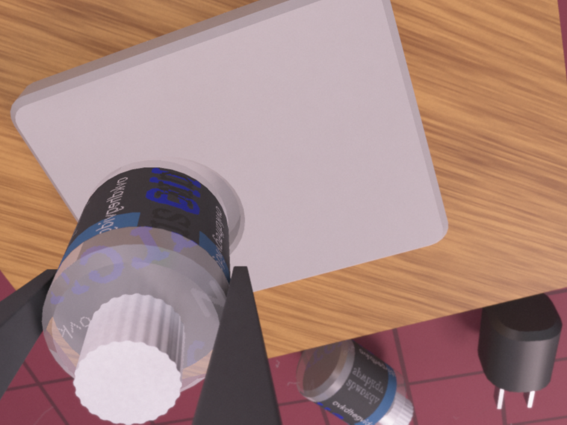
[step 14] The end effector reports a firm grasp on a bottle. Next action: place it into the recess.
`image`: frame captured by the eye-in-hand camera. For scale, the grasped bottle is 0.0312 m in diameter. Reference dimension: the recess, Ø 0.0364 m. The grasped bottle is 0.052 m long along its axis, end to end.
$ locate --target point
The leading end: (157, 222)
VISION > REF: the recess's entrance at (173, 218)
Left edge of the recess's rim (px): (106, 202)
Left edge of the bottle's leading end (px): (95, 208)
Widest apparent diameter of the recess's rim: 136 px
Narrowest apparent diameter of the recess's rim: 107 px
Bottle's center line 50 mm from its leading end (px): (129, 374)
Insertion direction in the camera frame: [0.02, -0.56, 0.83]
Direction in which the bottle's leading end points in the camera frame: [-0.07, -0.41, 0.91]
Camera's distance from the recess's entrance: 17.4 cm
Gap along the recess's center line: 25.9 mm
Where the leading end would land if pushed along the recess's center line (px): (173, 162)
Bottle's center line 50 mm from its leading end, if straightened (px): (105, 413)
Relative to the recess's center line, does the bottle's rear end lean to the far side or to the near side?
Near side
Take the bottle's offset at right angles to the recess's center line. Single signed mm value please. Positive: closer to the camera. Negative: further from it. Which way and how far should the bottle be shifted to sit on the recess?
-17.5
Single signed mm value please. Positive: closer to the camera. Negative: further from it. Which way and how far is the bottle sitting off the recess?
17.5
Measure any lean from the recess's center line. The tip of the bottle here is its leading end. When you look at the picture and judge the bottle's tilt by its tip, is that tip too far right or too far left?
The tip is too far left.
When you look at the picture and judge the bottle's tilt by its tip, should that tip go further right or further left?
The tip should go further right.
